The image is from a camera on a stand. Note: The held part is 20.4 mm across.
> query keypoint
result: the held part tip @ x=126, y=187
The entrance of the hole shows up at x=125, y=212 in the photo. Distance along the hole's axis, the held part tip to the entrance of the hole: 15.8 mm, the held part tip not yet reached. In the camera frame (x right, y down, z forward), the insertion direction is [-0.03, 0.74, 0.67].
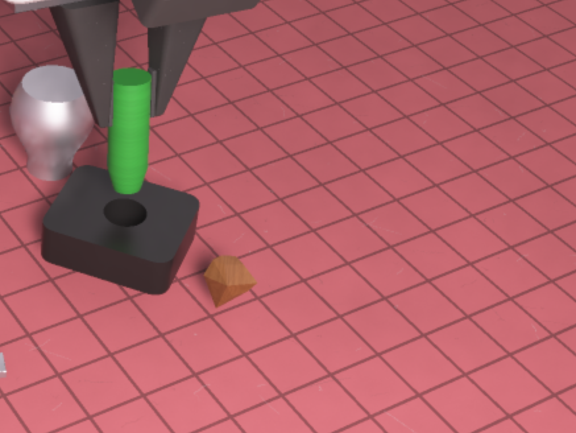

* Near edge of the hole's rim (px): x=123, y=226
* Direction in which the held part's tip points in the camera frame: [0.02, 0.84, 0.54]
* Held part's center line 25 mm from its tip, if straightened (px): x=131, y=147
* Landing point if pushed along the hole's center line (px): x=124, y=211

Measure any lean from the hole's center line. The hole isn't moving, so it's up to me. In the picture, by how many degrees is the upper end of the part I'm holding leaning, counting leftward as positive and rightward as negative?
4.4°

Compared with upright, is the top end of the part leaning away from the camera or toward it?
away

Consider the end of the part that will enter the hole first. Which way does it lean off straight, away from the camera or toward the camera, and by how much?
Toward the camera, 8.9°
